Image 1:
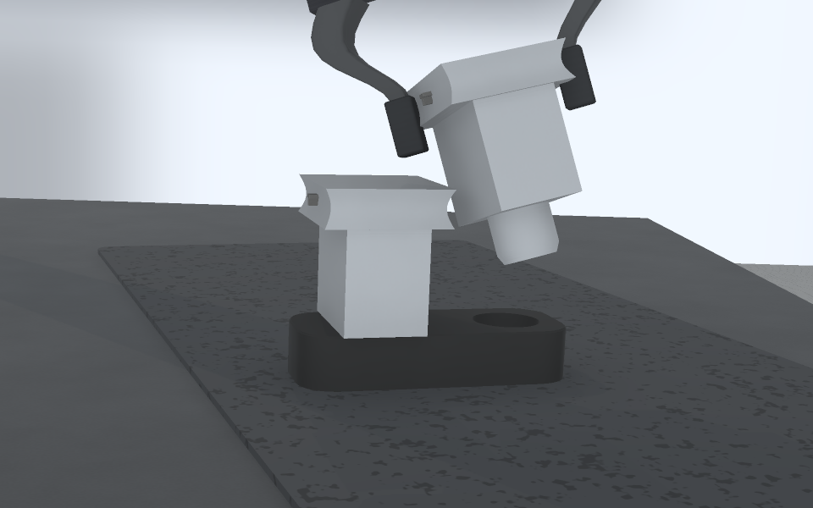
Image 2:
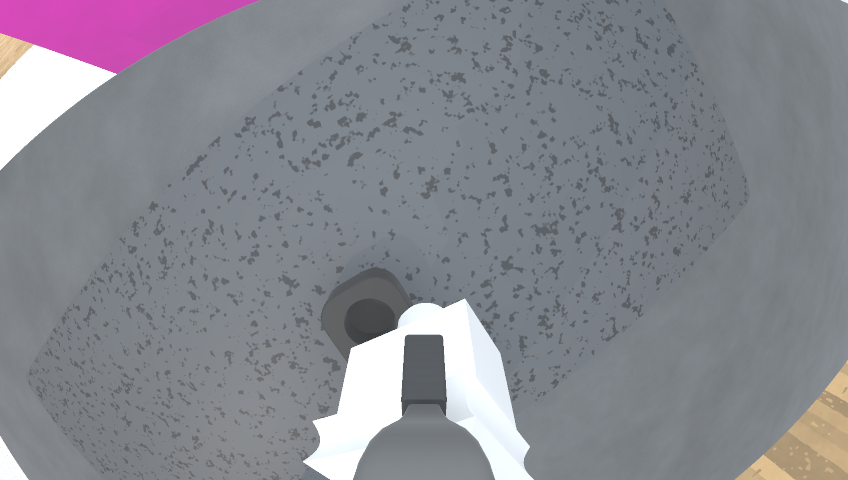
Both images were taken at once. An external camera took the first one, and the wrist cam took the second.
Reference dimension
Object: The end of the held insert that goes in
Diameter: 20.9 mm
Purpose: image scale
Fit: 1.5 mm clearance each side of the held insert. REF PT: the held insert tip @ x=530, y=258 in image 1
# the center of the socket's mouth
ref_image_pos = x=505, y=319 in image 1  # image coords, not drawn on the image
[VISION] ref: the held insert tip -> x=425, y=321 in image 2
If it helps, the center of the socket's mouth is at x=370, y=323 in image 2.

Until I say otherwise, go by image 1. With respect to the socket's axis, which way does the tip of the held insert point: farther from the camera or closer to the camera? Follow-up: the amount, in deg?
Closer, 9°
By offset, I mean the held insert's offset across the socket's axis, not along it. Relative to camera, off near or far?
Near
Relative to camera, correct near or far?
Far
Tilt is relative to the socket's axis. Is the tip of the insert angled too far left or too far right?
Too far right
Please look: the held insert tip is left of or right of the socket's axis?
Right
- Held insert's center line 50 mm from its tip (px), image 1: x=492, y=111
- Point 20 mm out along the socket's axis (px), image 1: x=508, y=264
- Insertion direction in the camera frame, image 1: [-0.04, 0.99, 0.16]
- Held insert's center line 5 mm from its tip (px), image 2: x=425, y=330
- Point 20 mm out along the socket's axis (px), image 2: x=368, y=341
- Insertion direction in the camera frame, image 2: [-0.10, -0.15, 0.98]
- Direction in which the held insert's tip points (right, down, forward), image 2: [0.00, -0.46, 0.89]
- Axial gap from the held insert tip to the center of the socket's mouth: 26.2 mm
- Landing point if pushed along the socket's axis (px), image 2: x=419, y=300
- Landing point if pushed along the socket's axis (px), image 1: x=526, y=335
